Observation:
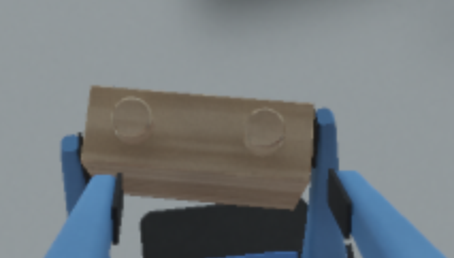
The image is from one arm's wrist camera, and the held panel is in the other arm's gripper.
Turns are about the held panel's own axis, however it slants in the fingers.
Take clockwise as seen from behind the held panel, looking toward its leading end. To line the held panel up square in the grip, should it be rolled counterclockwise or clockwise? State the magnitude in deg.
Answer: Clockwise, 11 deg
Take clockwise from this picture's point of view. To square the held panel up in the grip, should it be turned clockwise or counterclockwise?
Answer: Counterclockwise
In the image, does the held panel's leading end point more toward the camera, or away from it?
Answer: Toward
